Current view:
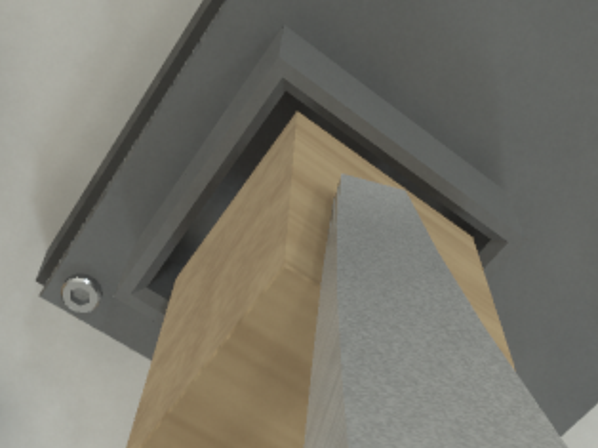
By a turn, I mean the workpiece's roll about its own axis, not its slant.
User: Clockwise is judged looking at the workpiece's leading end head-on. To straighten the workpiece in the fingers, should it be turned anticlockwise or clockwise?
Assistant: clockwise
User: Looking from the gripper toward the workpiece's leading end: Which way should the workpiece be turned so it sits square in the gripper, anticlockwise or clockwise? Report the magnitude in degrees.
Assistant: anticlockwise, 21 degrees
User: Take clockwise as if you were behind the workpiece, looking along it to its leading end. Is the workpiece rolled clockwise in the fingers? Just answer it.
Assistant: yes
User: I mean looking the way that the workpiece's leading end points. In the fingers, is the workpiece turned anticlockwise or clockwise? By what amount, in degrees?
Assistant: clockwise, 21 degrees
